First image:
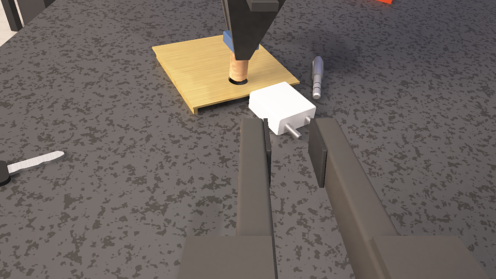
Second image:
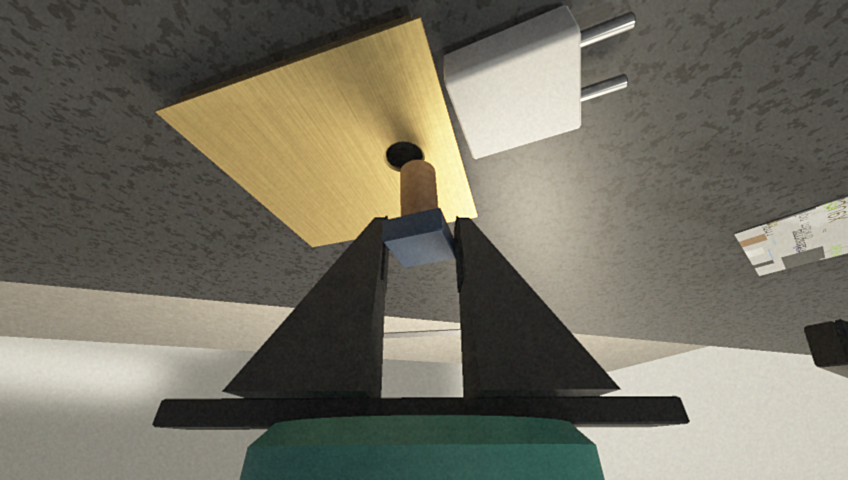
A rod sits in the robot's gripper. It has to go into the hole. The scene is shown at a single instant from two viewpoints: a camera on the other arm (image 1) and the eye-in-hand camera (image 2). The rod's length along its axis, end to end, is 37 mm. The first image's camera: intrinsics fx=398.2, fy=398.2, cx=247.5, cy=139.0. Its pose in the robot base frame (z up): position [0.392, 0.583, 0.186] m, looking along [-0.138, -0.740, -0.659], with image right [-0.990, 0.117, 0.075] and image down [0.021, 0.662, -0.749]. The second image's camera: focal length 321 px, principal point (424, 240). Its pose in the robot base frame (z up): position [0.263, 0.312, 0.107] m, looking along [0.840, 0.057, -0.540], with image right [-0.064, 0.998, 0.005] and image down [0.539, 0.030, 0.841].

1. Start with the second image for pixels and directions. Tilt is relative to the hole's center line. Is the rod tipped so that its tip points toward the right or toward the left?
Its tip points toward the left.

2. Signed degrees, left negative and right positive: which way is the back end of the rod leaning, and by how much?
+2°

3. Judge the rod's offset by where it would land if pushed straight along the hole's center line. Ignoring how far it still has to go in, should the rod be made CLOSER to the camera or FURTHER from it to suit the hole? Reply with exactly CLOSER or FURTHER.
CLOSER
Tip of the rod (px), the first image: (238, 77)
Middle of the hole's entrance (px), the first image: (238, 79)
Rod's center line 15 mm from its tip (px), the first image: (239, 61)
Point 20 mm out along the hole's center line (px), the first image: (240, 57)
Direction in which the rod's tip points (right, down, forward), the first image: [-0.08, 0.72, 0.68]
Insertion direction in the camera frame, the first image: [-0.08, 0.75, 0.66]
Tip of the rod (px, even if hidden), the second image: (417, 169)
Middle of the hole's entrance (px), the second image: (404, 157)
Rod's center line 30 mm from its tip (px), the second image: (420, 232)
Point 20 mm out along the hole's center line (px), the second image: (402, 196)
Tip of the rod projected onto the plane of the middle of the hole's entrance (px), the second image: (417, 160)
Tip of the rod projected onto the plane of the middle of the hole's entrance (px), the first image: (237, 83)

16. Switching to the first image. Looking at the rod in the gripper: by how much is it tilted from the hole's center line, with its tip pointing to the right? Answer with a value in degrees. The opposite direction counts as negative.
0
